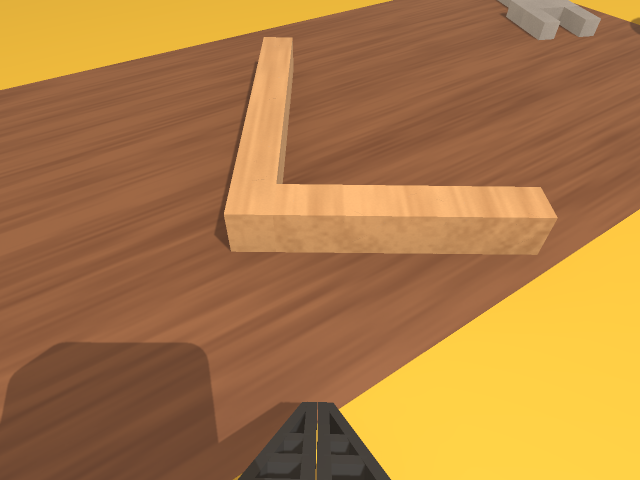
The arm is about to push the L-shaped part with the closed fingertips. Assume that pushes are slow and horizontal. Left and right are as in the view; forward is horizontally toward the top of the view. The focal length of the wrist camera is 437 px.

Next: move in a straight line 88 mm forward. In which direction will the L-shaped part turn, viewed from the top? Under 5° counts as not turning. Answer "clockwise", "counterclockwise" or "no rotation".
no rotation

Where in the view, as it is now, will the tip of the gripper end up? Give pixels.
(317, 195)

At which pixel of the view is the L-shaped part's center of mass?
(315, 153)

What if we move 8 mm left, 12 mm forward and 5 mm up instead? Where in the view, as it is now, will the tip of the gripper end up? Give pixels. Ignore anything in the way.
(288, 362)

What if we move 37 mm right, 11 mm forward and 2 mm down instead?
(449, 378)

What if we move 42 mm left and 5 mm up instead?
(151, 404)

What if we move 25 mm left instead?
(222, 412)

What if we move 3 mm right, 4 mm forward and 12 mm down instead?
(327, 417)
